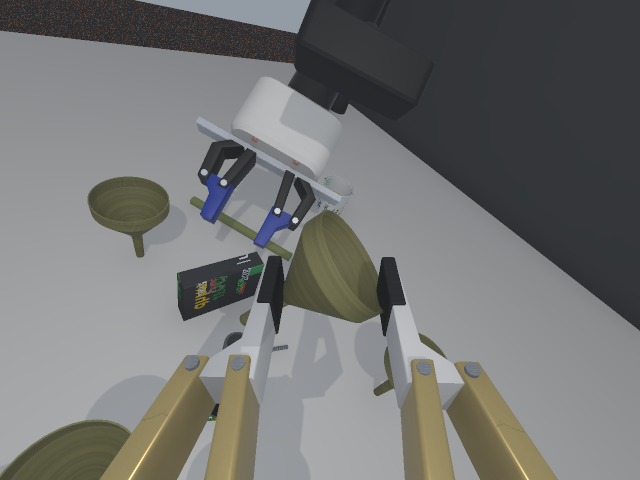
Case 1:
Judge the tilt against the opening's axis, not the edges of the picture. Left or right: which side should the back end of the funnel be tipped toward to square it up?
Left

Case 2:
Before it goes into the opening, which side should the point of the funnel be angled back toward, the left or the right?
It should be angled back toward the right.

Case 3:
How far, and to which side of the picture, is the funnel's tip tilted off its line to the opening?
34.2° to the left

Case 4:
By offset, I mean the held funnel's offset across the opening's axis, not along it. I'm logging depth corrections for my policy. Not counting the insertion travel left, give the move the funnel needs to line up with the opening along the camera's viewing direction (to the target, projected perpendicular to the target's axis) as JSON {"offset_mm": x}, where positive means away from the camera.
{"offset_mm": -2}

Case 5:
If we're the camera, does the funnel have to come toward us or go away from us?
toward us

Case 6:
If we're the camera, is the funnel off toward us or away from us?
away from us

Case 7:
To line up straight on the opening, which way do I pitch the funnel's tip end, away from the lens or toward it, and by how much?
Away from the lens, 2.7°

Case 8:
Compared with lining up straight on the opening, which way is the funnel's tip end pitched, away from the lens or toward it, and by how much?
Toward the lens, 2.7°
